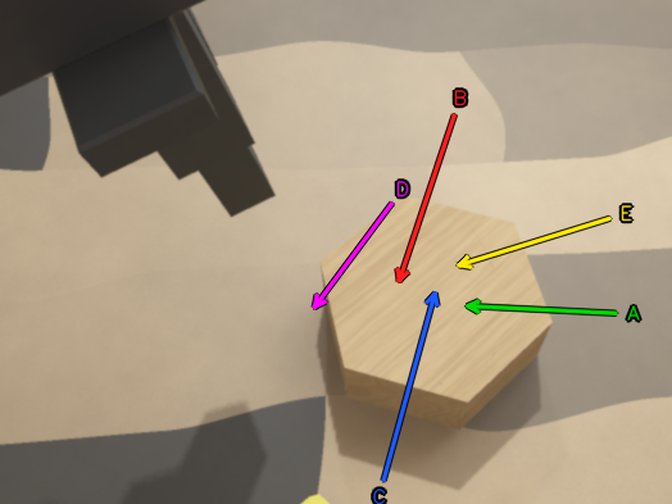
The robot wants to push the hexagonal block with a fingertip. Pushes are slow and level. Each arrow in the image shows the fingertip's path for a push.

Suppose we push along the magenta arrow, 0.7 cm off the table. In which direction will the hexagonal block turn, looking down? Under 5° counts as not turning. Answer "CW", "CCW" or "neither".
CCW
